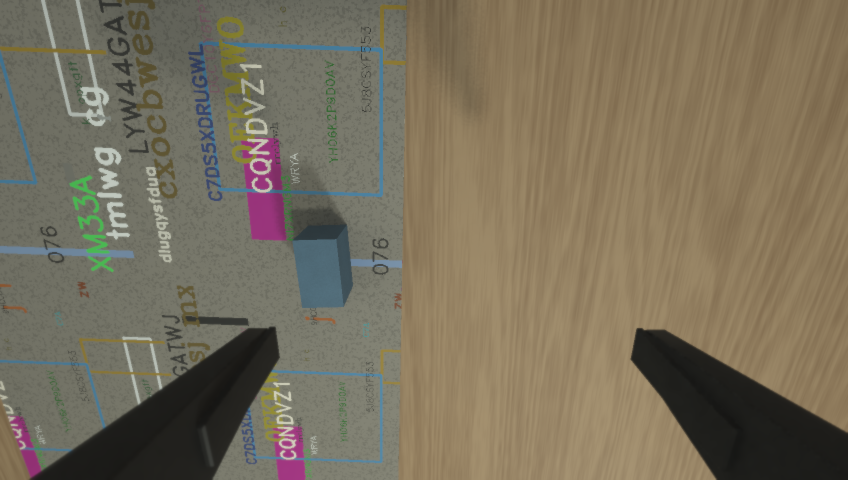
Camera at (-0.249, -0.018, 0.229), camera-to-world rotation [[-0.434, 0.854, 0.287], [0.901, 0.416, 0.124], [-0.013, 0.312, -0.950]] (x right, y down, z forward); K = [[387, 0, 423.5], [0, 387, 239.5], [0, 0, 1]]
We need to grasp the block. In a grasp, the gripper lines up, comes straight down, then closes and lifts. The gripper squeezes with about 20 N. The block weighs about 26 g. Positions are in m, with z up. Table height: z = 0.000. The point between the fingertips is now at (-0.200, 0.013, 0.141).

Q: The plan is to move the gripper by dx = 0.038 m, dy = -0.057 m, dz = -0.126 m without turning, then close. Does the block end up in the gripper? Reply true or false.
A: true

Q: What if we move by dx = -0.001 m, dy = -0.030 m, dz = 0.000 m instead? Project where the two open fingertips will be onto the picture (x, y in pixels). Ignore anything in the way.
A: (167, 293) and (534, 295)

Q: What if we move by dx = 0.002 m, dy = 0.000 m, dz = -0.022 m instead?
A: (302, 307) and (593, 308)

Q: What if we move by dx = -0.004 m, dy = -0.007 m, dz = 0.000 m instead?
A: (258, 321) and (619, 322)

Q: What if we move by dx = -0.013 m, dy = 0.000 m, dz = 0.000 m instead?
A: (295, 301) and (663, 302)

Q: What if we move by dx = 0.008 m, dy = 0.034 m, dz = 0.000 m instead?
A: (383, 410) and (717, 413)

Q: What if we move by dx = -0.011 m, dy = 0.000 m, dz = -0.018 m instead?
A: (312, 278) and (624, 279)

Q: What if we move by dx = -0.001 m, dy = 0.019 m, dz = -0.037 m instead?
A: (367, 300) and (627, 301)

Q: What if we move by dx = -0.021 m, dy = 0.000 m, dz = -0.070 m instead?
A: (355, 210) and (578, 210)
